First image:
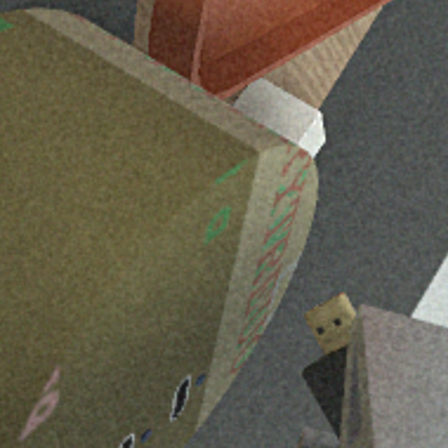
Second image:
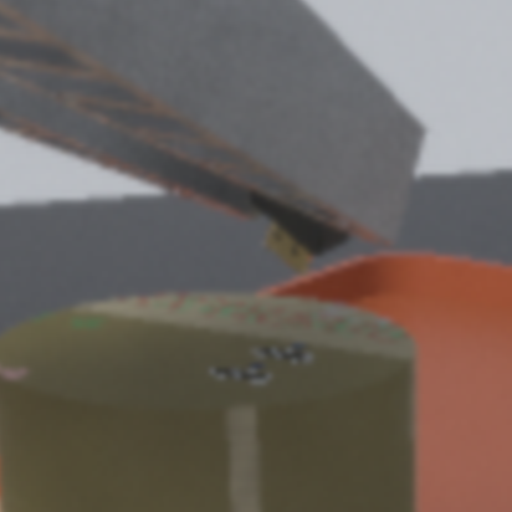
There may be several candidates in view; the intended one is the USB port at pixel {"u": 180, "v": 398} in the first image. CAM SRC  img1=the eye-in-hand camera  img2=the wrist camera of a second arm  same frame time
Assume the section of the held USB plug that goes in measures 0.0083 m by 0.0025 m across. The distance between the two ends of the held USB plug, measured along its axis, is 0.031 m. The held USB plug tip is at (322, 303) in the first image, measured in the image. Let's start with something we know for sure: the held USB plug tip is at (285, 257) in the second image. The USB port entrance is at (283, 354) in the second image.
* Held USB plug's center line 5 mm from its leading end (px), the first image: (339, 333)
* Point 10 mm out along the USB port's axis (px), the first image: (238, 438)
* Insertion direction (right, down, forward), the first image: [-0.84, -0.50, 0.20]
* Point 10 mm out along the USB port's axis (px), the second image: (281, 286)
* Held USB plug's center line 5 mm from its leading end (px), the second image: (294, 232)
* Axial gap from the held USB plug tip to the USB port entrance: 0.89 cm
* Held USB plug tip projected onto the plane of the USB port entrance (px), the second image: (287, 314)
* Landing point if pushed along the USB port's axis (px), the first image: (272, 271)

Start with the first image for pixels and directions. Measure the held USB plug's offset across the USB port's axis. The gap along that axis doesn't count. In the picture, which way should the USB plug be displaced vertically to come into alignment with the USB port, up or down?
Down

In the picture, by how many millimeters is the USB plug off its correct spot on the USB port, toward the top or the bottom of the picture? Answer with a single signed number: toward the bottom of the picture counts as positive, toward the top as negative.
-21.9 mm

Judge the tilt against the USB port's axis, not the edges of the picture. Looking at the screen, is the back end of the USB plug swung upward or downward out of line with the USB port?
downward

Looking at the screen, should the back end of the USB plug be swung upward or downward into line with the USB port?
upward

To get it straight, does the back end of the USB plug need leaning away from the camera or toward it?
Toward the camera

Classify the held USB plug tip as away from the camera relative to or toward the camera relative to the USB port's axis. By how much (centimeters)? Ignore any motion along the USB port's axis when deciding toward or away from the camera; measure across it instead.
0.25 cm away

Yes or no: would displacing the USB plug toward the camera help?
Yes
